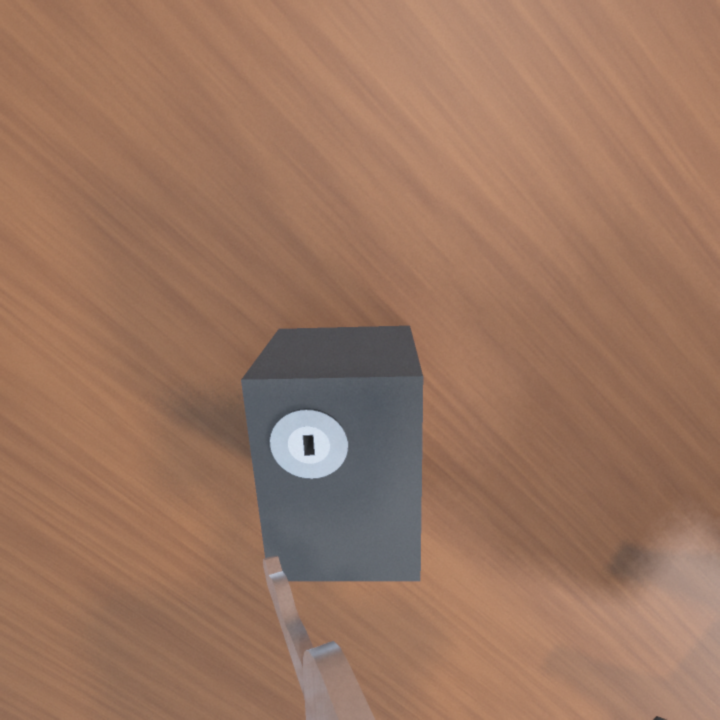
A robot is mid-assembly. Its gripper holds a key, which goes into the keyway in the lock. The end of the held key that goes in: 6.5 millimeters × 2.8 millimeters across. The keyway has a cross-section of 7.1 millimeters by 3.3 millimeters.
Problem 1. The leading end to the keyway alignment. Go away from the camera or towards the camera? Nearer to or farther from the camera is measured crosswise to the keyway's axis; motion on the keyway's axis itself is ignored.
Towards
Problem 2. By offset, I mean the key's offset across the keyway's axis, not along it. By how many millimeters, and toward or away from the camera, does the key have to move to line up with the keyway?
6.6 mm toward the camera.
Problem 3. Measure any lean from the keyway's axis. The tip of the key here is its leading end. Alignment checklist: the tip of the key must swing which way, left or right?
right
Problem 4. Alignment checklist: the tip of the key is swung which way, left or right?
left
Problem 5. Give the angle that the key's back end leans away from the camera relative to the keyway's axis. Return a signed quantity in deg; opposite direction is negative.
-15
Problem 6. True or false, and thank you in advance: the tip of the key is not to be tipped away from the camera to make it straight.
True
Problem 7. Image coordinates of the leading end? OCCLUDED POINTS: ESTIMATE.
(269, 560)
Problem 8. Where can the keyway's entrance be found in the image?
(308, 445)
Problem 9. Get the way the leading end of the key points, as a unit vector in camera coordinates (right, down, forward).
[-0.40, -0.20, 0.89]
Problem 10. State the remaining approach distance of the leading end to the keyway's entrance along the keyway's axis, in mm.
38.7 mm
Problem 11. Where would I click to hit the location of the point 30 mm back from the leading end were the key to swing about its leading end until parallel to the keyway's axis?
(226, 708)
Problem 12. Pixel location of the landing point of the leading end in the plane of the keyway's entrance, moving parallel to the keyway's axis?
(298, 462)
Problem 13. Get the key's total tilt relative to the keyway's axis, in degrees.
27 degrees
